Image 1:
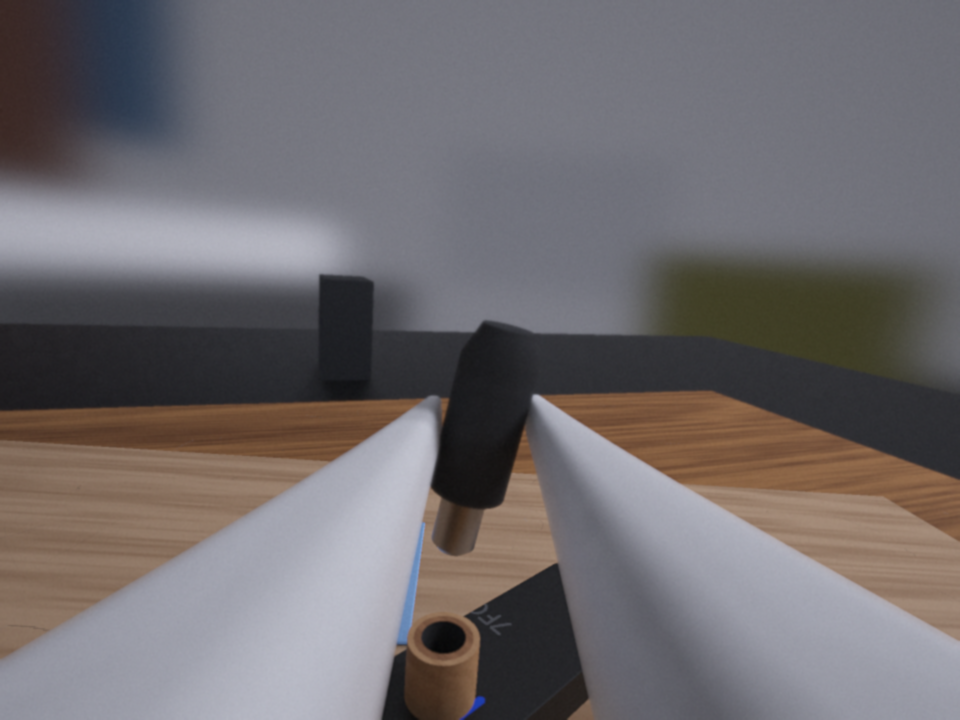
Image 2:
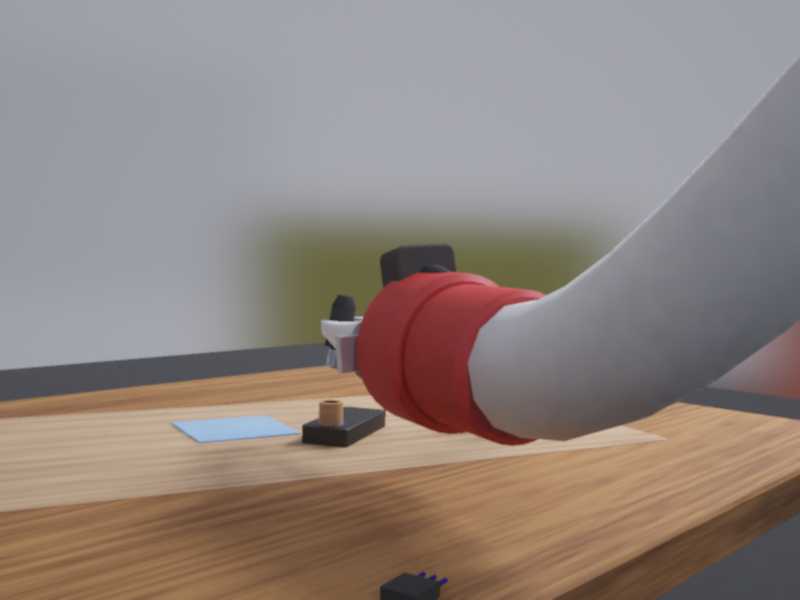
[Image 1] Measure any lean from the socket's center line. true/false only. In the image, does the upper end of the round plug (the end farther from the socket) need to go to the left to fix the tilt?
true

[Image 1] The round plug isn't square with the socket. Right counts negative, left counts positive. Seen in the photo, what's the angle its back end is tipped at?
-9.8°

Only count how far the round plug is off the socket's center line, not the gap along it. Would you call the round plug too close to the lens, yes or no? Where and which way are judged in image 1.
Yes
